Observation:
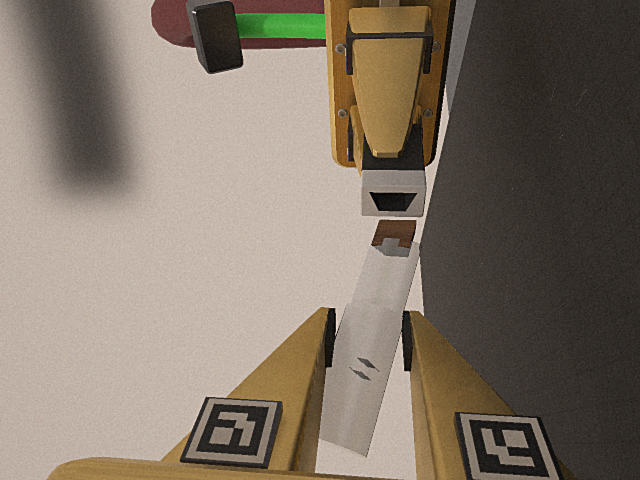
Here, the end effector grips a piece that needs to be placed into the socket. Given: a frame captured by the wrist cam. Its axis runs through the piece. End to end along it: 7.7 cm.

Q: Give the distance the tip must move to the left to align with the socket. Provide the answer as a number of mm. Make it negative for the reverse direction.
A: 3
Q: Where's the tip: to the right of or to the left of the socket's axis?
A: Right
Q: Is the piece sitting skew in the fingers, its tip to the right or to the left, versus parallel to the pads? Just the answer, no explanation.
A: Right
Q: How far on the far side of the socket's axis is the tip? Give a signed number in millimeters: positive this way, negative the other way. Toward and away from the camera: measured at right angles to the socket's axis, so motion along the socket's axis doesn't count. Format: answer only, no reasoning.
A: 7
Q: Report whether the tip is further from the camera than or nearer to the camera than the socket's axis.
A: Further
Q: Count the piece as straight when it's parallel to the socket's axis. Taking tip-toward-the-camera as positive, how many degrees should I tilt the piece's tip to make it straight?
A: -15 degrees
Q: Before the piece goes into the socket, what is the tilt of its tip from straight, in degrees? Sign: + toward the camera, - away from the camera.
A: +15°
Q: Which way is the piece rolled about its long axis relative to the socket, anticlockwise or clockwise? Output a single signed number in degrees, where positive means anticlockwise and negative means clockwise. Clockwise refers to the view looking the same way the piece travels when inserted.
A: 21
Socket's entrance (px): [392, 202]
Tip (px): [401, 225]
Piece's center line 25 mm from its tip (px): [382, 286]
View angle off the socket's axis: 41 deg
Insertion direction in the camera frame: [0.10, -0.70, 0.70]
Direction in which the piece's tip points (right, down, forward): [0.33, -0.84, 0.43]
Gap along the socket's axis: 5 mm
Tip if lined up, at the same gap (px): [392, 211]
